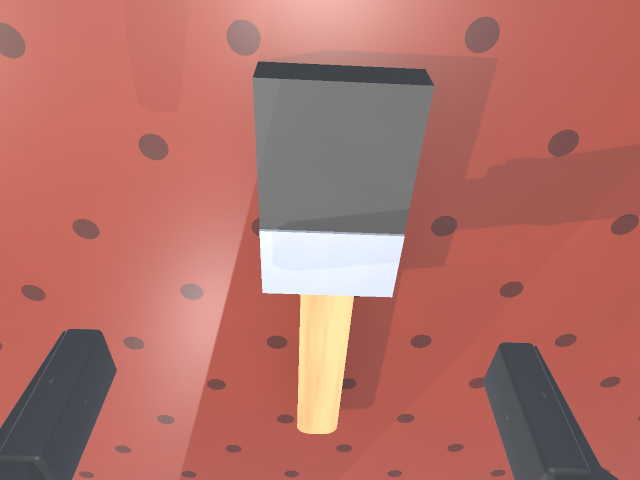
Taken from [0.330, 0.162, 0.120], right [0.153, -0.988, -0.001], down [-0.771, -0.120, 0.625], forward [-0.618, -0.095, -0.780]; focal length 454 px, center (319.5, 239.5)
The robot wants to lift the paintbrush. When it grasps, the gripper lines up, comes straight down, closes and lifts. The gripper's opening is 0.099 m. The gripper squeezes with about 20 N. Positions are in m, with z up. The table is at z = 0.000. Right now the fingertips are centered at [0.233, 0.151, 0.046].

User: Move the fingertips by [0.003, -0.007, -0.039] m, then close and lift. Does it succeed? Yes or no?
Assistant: Yes

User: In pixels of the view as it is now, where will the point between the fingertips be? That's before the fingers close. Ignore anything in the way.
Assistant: [329, 255]

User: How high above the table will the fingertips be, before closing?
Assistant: 0.007 m
